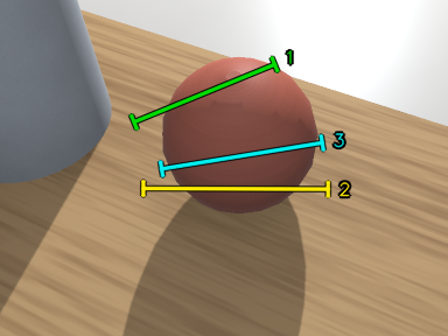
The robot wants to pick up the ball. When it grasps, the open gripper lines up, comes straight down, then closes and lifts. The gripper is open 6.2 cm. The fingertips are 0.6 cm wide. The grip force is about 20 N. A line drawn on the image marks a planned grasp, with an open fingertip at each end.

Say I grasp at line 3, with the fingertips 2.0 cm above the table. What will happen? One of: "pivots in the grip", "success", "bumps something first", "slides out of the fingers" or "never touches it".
success
